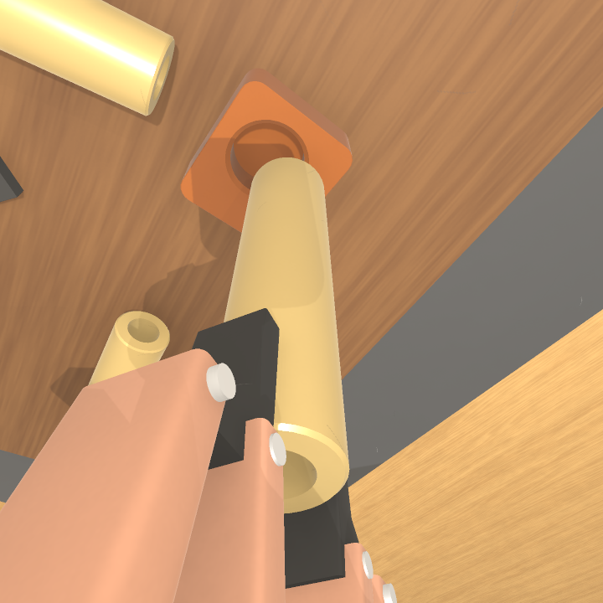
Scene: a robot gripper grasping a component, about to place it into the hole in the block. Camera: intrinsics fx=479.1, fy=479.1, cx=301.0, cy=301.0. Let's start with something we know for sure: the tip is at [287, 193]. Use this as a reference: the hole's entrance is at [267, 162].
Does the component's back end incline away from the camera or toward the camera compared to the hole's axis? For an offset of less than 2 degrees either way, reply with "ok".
ok

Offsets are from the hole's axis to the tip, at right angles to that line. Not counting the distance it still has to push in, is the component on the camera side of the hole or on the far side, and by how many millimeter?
On the far side, 8 mm.

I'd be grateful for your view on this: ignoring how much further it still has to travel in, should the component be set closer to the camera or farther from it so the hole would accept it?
closer

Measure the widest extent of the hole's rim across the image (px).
75

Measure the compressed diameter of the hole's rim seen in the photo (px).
71

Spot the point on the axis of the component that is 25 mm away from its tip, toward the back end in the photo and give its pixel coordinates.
[285, 224]

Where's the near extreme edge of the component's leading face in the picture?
[290, 157]

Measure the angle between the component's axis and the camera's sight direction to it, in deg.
25

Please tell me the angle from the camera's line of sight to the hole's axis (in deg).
23

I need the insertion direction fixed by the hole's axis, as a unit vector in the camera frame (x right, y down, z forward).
[-0.01, -0.63, 0.78]

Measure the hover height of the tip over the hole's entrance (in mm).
9

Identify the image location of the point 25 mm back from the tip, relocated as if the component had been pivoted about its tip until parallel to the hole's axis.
[286, 225]

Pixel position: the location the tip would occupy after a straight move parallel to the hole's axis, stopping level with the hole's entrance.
[287, 183]
